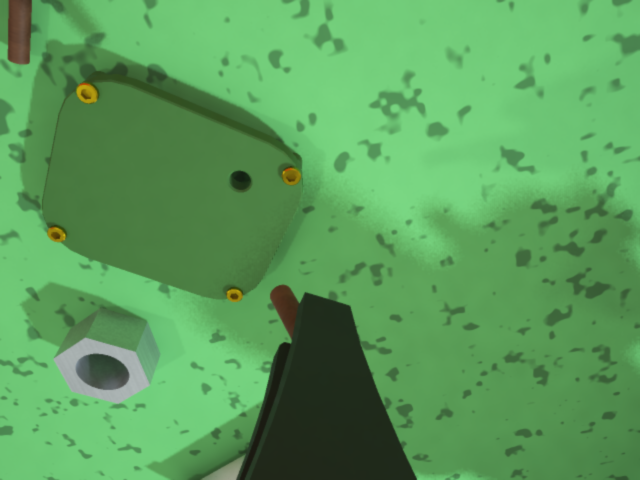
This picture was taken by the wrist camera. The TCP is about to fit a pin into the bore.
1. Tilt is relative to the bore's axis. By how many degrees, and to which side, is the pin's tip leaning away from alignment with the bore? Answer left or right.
19 degrees, left
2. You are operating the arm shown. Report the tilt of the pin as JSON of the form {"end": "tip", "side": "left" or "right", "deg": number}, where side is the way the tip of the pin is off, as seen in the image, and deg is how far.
{"end": "tip", "side": "left", "deg": 19}
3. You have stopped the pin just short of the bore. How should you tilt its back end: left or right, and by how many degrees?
Left, 19°
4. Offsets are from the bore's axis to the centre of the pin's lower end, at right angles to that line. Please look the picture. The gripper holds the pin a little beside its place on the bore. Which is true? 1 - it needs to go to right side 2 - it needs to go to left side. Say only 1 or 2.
2
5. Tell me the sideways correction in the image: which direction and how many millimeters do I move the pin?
Left, 13.1 mm
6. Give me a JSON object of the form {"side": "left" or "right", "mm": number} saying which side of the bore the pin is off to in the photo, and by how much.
{"side": "right", "mm": 13.1}
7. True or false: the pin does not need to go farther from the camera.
True
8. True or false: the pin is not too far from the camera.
False
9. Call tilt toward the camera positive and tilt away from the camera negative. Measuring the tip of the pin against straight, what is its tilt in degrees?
-11°
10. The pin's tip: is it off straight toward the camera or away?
Away, by 11°.
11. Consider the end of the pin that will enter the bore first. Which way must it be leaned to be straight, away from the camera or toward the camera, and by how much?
Toward the camera, 11°
